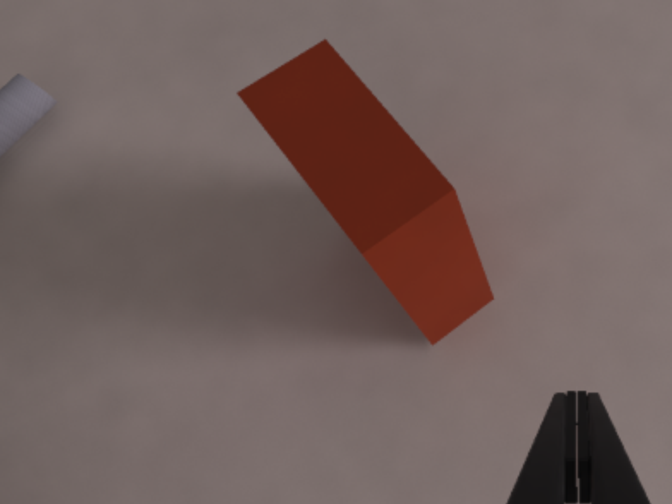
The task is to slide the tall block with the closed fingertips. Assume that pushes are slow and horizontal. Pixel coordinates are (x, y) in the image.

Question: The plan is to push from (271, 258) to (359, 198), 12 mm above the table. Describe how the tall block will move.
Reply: It slides, and turns clockwise by about 20° (seen from above).
